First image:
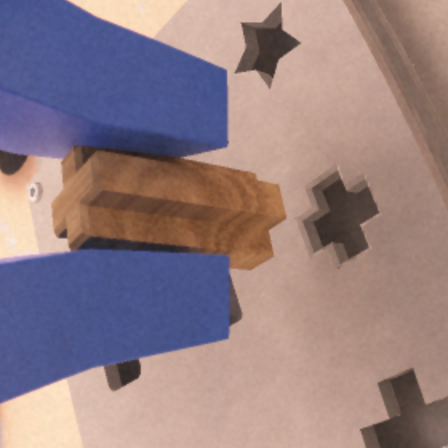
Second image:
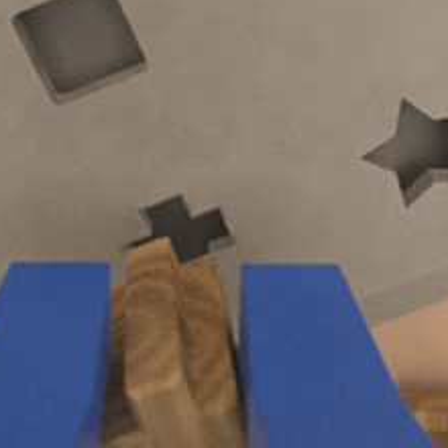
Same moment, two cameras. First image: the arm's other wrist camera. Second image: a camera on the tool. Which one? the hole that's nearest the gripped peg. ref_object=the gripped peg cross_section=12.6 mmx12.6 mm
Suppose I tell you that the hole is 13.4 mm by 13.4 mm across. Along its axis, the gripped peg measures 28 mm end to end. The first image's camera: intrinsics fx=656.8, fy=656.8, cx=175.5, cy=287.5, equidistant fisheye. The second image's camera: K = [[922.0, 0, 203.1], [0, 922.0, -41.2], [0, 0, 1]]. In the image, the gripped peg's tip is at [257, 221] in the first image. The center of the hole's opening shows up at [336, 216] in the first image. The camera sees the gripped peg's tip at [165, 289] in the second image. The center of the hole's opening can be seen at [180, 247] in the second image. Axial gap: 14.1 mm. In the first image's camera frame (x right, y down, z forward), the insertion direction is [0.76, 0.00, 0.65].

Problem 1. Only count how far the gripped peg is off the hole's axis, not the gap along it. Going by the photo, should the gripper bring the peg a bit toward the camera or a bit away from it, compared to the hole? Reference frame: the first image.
A bit toward the camera, 3 mm.
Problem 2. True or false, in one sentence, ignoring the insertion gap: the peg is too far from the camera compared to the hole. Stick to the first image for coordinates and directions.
True, it is too far from the camera.
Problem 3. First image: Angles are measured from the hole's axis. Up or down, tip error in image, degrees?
Down 1.8°
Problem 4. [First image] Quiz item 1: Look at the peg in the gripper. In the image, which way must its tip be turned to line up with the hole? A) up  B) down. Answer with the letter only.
A
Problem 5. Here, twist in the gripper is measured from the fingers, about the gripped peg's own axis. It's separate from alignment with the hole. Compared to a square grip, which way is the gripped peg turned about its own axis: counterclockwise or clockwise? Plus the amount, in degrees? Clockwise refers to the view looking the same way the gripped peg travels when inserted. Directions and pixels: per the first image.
20.4° counterclockwise
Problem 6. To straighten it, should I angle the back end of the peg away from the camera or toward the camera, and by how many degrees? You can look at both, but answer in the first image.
Toward the camera, 7.4 degrees
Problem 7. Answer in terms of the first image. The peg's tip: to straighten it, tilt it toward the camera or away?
Away, by 7.4°.
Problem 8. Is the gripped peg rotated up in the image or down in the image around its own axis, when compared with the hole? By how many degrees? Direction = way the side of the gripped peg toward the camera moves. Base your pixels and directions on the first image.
4.0° down
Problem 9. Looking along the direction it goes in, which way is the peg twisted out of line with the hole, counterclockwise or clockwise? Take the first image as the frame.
It's twisted 4.0° clockwise out of line.
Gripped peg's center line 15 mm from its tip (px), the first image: [166, 208]
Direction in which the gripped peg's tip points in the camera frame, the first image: [0.83, 0.06, 0.55]
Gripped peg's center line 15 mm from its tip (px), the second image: [171, 362]
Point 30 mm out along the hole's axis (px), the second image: [180, 414]
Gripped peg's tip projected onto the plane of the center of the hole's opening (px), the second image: [167, 224]
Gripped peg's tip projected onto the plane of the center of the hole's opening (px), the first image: [318, 229]
